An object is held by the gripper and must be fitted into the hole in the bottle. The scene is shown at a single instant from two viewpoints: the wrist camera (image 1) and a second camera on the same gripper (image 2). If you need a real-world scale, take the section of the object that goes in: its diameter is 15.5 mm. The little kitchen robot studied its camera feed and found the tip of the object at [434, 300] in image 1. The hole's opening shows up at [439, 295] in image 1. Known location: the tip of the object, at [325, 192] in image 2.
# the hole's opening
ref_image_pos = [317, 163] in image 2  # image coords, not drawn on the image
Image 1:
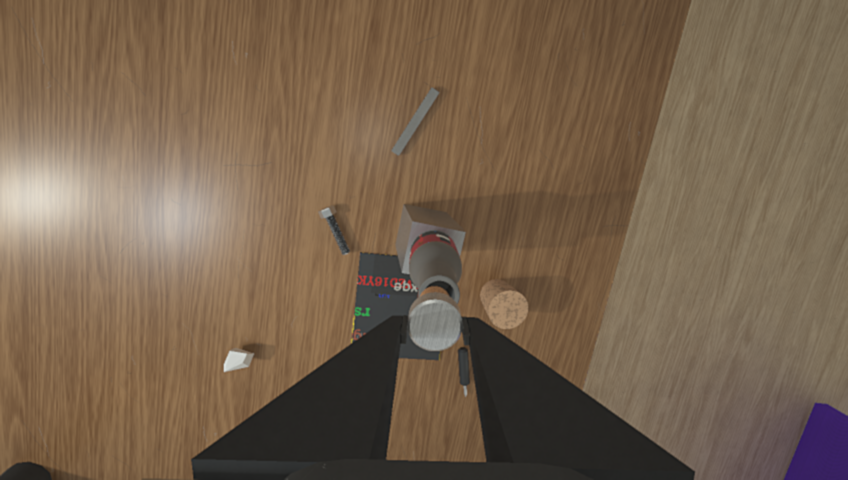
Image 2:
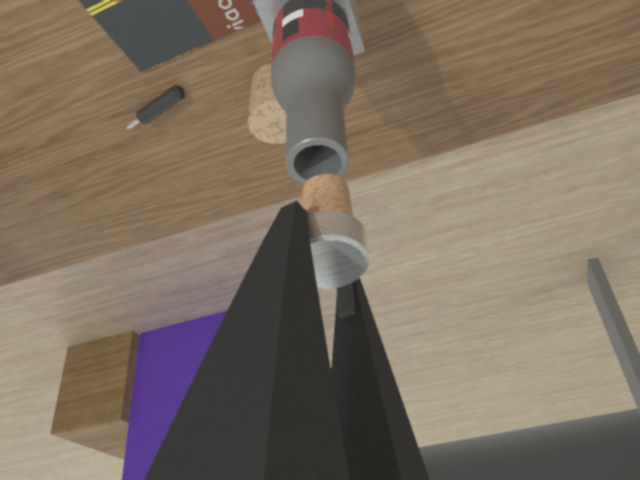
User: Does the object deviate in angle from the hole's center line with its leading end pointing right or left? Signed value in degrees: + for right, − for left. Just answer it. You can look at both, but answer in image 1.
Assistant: 1
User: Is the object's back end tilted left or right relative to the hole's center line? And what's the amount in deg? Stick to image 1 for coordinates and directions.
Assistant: left, 1°
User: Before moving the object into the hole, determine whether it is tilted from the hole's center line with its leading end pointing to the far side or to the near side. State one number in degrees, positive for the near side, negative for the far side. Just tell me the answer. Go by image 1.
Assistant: 0
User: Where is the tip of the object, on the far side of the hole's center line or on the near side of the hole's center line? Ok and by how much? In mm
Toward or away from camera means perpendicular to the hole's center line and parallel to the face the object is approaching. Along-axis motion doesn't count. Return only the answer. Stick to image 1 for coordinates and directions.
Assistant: near side, 4.4 mm
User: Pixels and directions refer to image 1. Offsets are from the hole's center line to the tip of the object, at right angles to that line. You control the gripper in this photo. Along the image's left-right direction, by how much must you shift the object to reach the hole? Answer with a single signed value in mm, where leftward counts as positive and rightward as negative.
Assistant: -2.6 mm
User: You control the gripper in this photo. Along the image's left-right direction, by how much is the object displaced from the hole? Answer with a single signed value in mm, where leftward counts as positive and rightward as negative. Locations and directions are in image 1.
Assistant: +2.6 mm
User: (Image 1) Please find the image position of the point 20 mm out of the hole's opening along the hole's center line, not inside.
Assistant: [441, 310]
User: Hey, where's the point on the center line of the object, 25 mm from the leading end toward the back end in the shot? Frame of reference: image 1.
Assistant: [434, 322]
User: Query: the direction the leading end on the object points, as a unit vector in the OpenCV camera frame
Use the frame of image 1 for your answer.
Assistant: [0.02, -0.21, 0.98]
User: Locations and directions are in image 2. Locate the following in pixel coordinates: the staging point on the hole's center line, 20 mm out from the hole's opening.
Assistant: [319, 207]
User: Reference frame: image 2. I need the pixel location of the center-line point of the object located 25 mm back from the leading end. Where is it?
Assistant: [328, 254]
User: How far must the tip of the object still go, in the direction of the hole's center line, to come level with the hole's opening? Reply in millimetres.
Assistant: 18.4 mm
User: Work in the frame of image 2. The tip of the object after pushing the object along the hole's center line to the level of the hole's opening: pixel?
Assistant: [323, 152]
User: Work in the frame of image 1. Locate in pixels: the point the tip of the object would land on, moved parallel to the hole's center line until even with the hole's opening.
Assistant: [433, 288]
